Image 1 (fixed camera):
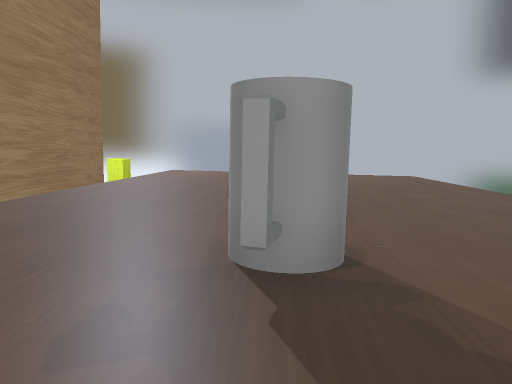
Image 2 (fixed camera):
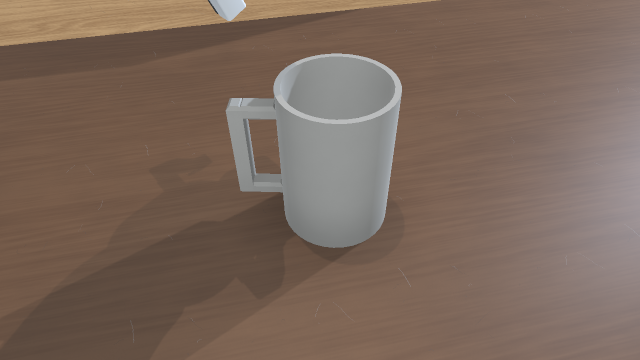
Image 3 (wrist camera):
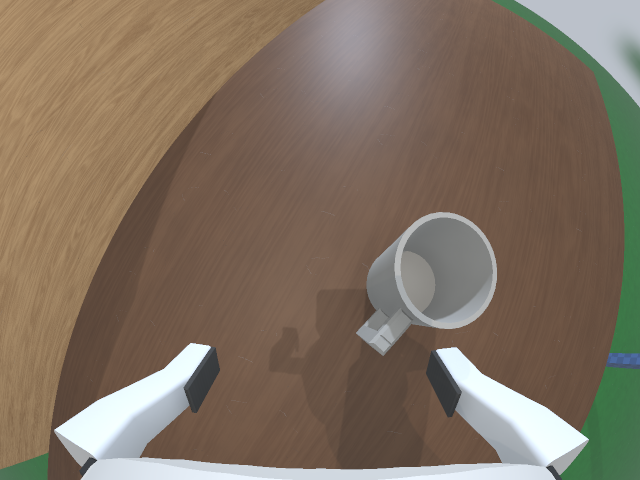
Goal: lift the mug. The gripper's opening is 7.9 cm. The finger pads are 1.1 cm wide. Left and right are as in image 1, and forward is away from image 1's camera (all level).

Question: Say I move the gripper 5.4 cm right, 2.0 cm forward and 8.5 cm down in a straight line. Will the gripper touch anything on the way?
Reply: No
